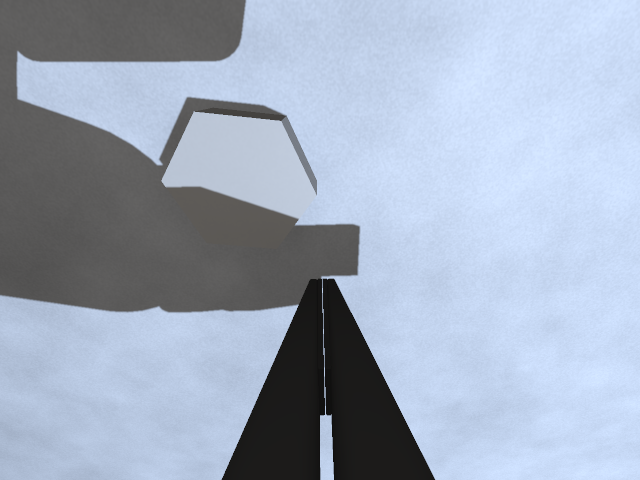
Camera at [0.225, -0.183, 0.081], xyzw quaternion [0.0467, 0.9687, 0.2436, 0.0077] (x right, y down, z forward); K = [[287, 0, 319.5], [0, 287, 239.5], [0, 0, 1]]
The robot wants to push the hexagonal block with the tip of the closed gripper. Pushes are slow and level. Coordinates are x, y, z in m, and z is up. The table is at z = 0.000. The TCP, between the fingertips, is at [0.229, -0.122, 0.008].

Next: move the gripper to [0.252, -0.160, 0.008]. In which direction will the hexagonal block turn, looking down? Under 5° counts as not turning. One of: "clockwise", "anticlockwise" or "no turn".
clockwise

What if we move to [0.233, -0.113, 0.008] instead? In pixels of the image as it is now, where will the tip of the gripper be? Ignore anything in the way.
[312, 322]

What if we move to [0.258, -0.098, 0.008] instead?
[251, 355]

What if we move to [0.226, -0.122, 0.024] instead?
[333, 336]

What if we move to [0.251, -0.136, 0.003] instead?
[249, 260]
